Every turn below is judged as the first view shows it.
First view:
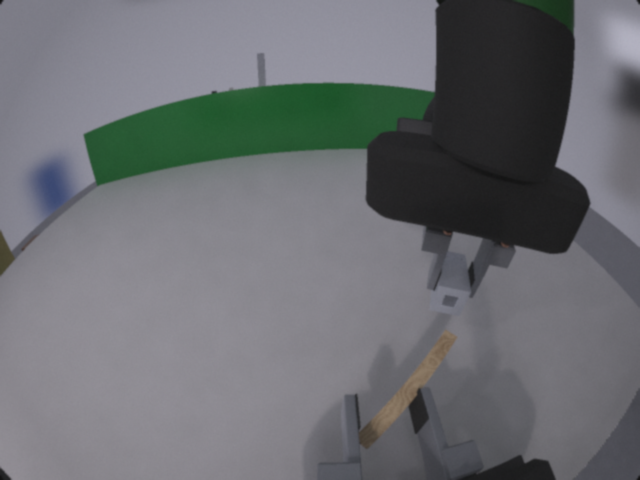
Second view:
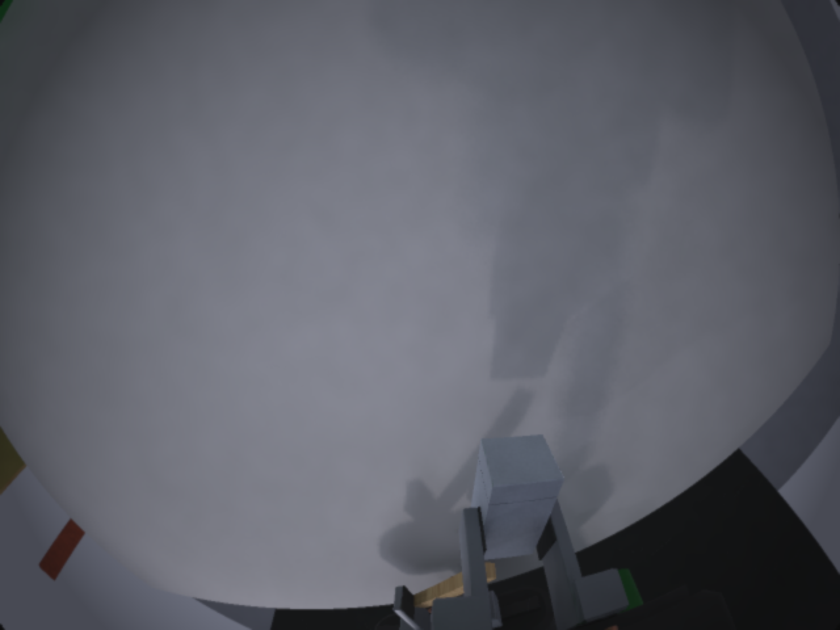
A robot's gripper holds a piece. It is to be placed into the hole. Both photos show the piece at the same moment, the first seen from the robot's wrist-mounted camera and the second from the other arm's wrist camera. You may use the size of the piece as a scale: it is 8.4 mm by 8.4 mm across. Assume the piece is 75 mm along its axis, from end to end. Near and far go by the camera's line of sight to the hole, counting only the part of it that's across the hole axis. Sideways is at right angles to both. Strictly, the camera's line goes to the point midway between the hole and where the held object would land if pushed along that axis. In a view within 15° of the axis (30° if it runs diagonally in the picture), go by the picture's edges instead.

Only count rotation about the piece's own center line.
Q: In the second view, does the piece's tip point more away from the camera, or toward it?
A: Toward
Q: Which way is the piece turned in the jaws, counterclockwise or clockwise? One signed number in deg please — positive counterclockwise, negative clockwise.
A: +9.6
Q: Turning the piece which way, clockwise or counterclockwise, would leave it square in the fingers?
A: Clockwise
